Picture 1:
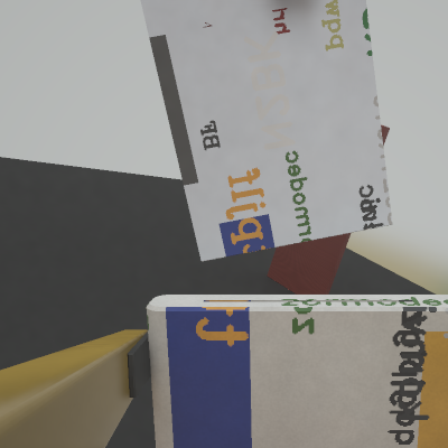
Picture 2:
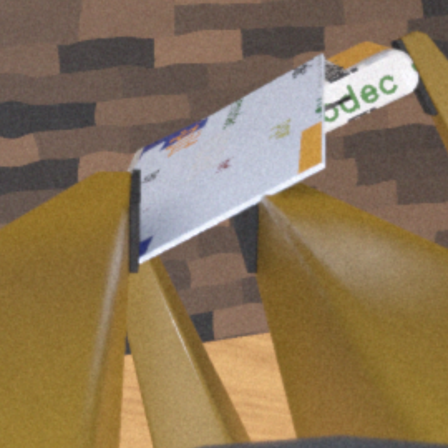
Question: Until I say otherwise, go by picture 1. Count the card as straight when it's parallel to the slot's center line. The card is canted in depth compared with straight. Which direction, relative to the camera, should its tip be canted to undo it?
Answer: Toward the camera
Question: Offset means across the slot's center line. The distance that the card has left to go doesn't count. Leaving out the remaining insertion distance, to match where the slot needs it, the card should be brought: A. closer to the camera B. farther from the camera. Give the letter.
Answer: A
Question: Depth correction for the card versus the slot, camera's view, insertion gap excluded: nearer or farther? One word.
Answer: nearer
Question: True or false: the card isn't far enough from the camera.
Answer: False
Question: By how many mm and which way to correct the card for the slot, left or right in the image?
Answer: 3.0 mm right
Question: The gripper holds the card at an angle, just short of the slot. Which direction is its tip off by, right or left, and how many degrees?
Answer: Right, 10 degrees
